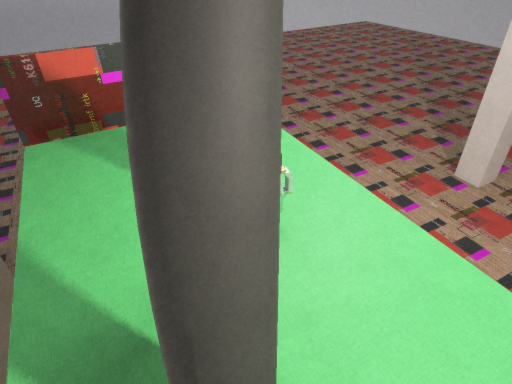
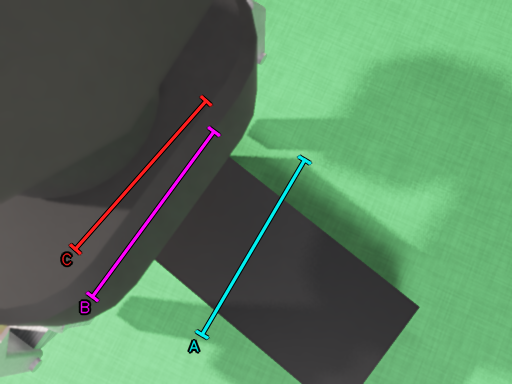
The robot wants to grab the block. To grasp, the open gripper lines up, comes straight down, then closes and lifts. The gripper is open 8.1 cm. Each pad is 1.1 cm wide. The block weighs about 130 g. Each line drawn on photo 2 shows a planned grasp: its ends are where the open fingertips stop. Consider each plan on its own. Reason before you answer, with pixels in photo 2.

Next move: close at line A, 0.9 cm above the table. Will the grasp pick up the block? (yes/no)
Open fingertips: [202, 334] and [304, 160]
Way in: clear.
The fingers overlap it by 2.0 cm from their tips.
Width at the pads: 4.9 cm
Once gripped, the pads press on it about 10° from head-on.
Weight: about 130 g
Center of mass: [264, 270], 0.9 cm horizontally from the middle of where it's gripped
The pads can hold that.
Answer: yes

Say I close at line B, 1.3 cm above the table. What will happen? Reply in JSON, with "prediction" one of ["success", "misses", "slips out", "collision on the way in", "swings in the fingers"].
Open fingertips: [92, 296] and [213, 131]
Way in: clear.
The fingers overlap it by 1.6 cm from their tips.
Width at the pads: 4.7 cm
Once gripped, the pads press on it head-on.
Weight: about 130 g
Center of mass: [264, 270], 5.0 cm horizontally from the middle of where it's gripped
The pads can hold that.
Answer: {"prediction": "success"}
